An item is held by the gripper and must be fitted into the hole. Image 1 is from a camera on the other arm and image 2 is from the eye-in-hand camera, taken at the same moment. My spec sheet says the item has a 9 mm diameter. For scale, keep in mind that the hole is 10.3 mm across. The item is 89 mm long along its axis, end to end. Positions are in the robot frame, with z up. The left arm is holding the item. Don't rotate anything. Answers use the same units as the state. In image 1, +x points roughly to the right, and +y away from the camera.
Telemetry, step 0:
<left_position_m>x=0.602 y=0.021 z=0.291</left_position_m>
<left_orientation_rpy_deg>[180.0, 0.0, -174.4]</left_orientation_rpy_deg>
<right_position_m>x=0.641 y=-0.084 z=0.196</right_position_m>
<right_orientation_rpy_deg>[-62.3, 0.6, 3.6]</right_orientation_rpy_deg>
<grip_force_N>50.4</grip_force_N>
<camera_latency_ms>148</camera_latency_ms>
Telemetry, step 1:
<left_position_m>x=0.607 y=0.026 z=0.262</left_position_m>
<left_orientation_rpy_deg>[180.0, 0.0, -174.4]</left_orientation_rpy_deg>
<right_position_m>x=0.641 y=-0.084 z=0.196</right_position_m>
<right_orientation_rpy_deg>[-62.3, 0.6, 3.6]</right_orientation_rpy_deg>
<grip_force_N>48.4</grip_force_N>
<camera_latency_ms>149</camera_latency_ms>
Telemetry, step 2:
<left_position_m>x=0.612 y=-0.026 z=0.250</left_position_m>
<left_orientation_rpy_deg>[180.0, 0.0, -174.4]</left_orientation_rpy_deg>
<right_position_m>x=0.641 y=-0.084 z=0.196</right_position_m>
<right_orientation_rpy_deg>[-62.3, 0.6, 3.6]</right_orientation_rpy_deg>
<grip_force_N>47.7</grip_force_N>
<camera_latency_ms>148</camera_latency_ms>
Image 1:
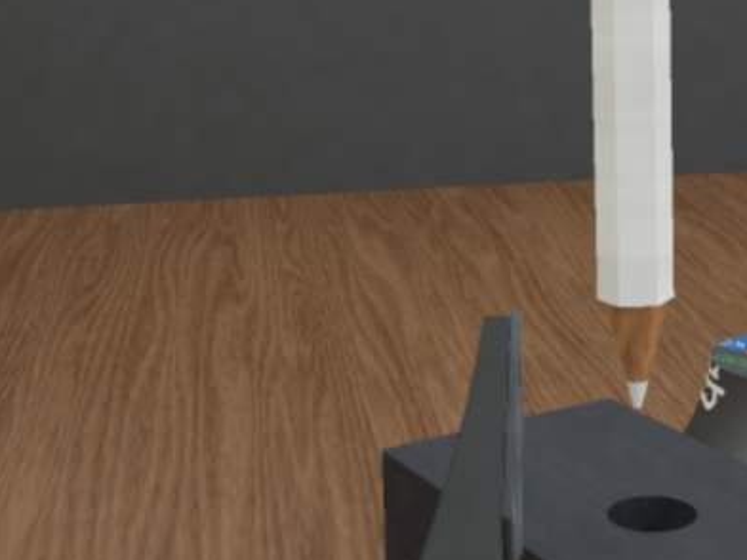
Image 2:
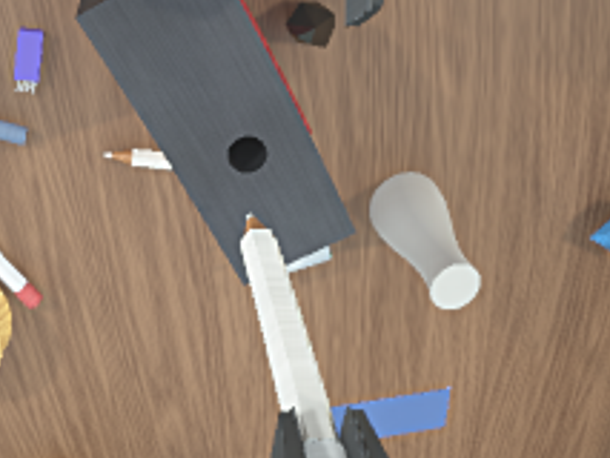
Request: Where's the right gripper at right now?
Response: x=0.641 y=-0.084 z=0.196
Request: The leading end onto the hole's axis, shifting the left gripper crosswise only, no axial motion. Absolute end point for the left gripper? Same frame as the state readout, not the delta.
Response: x=0.614 y=-0.039 z=0.250
